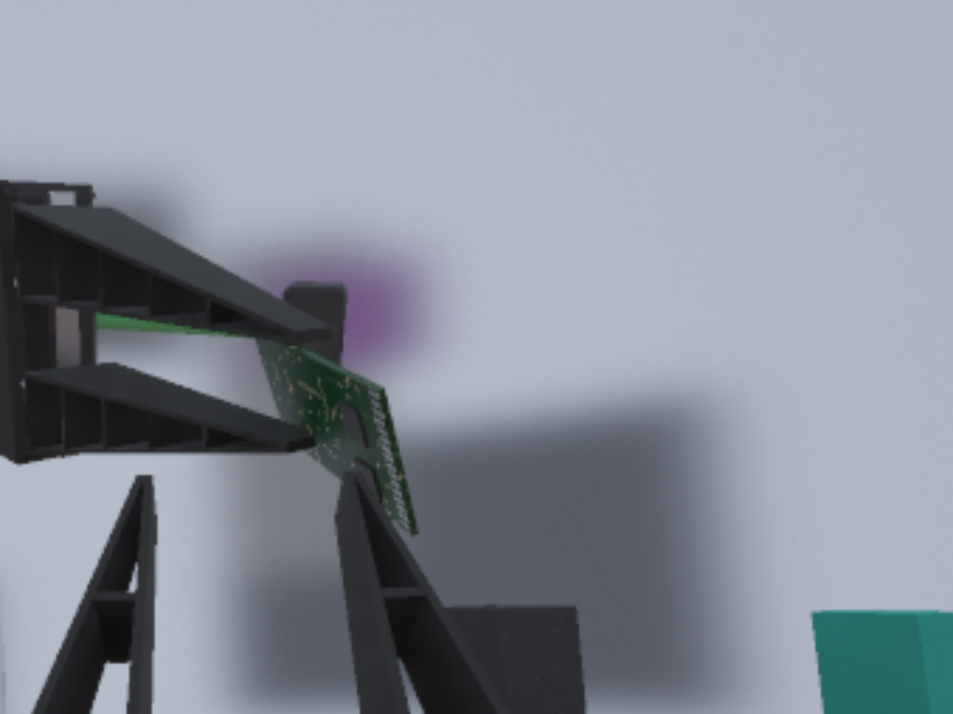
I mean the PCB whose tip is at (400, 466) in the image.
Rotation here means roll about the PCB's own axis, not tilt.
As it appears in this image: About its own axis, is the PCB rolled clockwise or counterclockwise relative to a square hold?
counterclockwise
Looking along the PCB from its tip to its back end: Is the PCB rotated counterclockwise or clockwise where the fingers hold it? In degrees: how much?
counterclockwise, 23 degrees
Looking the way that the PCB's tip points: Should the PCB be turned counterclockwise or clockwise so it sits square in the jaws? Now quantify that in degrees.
counterclockwise, 23 degrees
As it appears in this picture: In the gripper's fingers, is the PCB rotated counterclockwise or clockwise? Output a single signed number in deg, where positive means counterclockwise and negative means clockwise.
23
